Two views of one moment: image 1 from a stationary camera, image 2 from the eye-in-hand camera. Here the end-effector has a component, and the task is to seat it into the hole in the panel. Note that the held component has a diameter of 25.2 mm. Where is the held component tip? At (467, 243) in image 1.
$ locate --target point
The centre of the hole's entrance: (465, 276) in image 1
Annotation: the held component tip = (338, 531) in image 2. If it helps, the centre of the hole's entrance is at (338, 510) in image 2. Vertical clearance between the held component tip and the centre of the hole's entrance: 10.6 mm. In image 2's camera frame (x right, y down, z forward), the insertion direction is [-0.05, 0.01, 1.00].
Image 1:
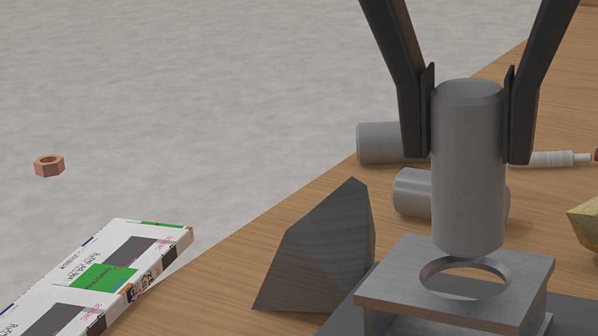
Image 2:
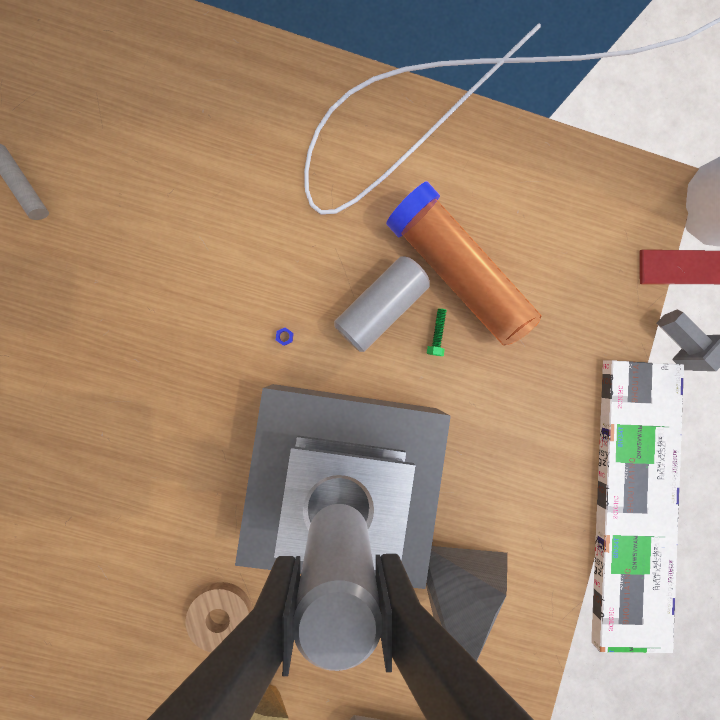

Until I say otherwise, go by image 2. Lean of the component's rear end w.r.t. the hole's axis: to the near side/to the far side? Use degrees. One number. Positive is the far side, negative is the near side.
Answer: 0.3
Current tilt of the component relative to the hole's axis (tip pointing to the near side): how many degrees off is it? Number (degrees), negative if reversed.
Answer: 0.3
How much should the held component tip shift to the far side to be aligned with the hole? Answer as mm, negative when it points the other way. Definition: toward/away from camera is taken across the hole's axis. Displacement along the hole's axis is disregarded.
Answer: -4
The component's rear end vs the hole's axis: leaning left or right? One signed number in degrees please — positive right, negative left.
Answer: -0.1
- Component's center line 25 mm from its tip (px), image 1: (468, 179)
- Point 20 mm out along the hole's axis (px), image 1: (465, 225)
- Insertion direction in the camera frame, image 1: [0.07, 0.92, 0.39]
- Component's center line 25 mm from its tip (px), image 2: (338, 563)
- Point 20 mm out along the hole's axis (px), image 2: (338, 530)
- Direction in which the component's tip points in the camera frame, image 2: [-0.05, 0.01, 1.00]
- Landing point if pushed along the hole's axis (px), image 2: (338, 520)
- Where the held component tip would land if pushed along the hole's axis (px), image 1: (467, 270)
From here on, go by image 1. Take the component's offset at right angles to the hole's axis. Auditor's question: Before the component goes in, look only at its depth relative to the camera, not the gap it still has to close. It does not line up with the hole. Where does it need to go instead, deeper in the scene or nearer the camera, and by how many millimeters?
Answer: Nearer the camera, 4 mm
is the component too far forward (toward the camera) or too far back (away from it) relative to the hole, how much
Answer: too far back, 4 mm
